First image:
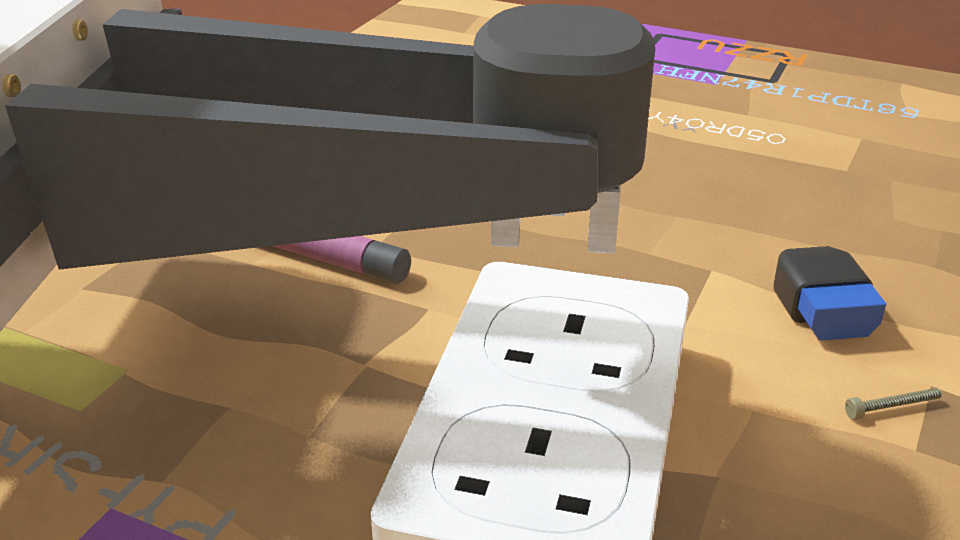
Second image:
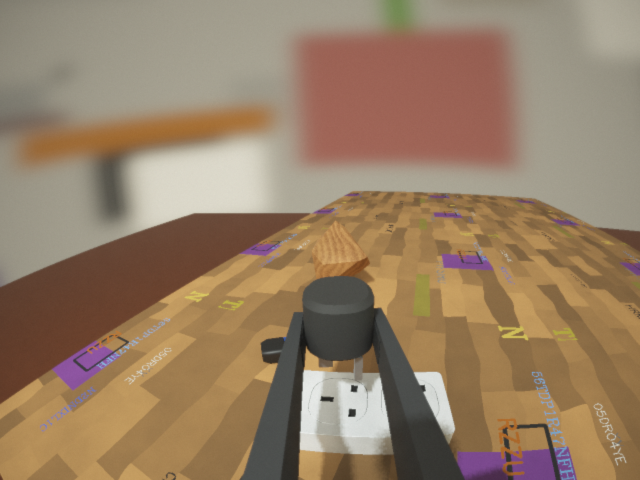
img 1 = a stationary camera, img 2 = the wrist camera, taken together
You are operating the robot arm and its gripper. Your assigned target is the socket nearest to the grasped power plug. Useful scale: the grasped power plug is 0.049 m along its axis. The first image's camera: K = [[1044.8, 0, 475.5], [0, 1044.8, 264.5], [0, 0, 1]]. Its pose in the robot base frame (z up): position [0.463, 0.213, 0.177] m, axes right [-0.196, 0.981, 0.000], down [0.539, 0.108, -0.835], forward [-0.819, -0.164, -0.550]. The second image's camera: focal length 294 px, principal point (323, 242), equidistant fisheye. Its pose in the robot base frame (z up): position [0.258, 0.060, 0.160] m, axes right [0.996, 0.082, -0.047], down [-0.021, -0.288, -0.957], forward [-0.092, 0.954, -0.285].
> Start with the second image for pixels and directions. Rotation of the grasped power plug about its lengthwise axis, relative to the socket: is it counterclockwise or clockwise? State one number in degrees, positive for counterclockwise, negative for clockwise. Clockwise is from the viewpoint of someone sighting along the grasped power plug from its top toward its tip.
8

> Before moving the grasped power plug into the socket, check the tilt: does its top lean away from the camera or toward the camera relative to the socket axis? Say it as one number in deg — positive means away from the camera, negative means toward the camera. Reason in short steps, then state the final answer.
Tip at (339, 365)
30 mm back along its center line: (338, 321)
If it were straight, that would be at (338, 321)
The difference has a component of 0.0 px toward the camera
At about 1.02 px/mm, that's 0.0 / 1.02 = 0.0 mm
Its top leans asin(0.0 / 30) = 0° that way
=> 0

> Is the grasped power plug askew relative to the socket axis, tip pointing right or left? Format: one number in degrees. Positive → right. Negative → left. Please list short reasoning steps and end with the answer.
Tip at (339, 365)
30 mm back along its center line: (338, 321)
If it were straight, that would be at (338, 321)
The difference has a component of 0.5 px right
At about 1.94 px/mm, that's 0.5 / 1.94 = 0.3 mm
Its top leans asin(0.3 / 30) = 1° that way, so its tip points left
=> -1

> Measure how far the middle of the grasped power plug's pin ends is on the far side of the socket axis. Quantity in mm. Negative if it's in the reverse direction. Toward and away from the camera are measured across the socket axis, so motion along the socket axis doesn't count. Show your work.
The second image: tip at (339, 365), socket at (338, 399)
The first image: tip at (555, 224), socket at (569, 340)
Let g be the gap along the axis, d the offset away from the second image's camera, and s the offset to the right in the second image
s ≈ 0.9 mm
In the second image it looks 20.0 mm out along the axis: 0.68 g + 0.73 d = 20.0
In the first image it looks -4.9 mm across the axis (right is positive): 1.0 d - 0.03 s = -4.9
Solving: g = 34.6 mm, d = -4.9 mm
=> -4.9
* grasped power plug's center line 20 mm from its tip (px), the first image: (559, 149)
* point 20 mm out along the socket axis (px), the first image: (573, 275)
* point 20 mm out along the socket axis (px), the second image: (338, 378)
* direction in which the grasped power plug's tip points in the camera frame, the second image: [0.04, 0.96, 0.29]
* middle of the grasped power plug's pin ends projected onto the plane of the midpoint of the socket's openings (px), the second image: (340, 405)
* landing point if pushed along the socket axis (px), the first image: (549, 341)

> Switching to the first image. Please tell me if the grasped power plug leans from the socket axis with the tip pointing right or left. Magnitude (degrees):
0 deg
